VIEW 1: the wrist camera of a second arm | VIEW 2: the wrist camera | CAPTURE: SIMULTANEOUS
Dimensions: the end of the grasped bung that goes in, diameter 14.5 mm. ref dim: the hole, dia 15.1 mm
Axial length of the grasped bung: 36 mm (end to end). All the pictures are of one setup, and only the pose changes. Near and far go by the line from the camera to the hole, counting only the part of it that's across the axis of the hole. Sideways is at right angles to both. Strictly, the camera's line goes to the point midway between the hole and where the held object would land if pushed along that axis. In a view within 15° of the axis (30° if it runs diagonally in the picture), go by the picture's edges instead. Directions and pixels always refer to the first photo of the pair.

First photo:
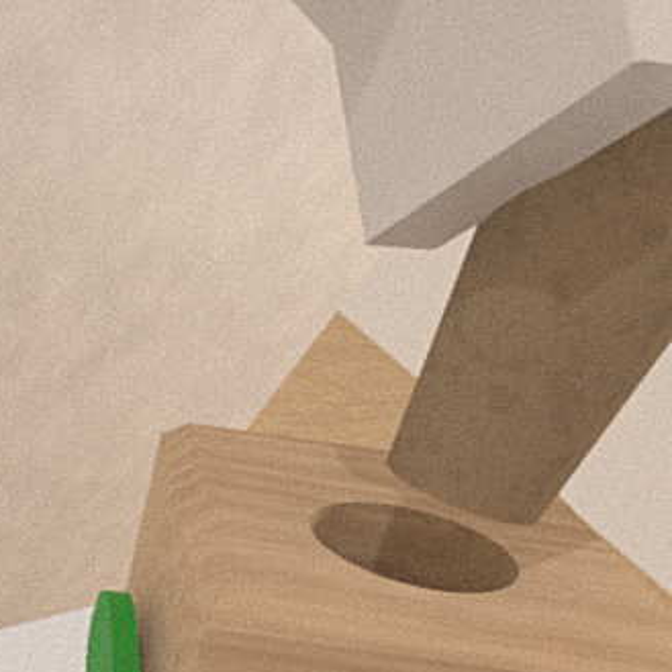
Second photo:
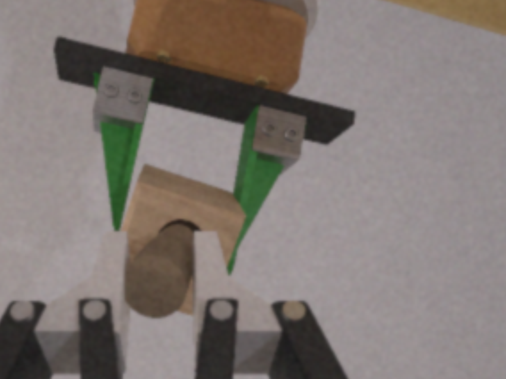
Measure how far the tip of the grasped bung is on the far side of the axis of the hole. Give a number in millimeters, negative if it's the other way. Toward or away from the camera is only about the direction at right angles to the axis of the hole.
-0.7
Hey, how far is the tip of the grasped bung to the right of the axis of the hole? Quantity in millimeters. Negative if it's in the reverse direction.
1.7
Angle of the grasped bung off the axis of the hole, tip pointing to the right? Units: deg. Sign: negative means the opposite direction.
-6.9

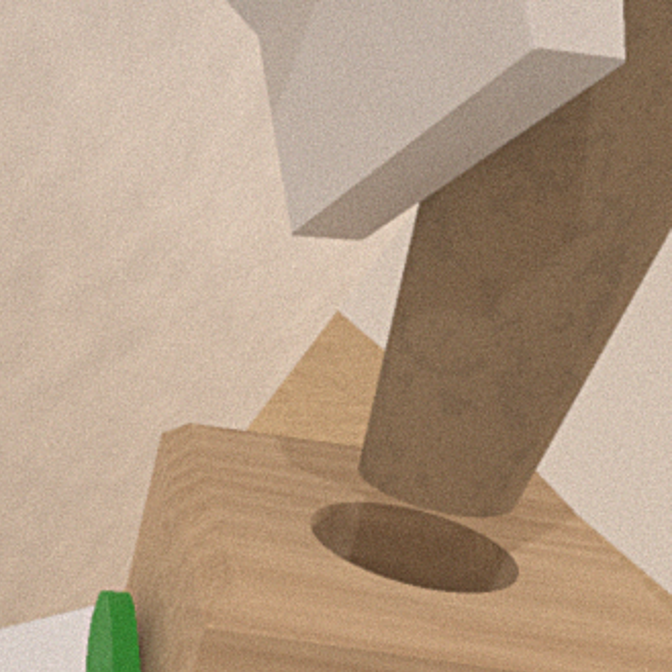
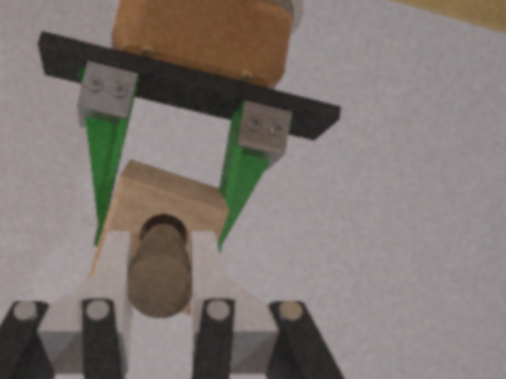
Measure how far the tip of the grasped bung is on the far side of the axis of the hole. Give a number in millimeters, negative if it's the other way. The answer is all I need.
0.0
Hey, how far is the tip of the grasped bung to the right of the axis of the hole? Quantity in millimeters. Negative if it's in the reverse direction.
0.0
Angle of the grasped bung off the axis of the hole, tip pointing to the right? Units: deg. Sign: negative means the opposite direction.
0.0
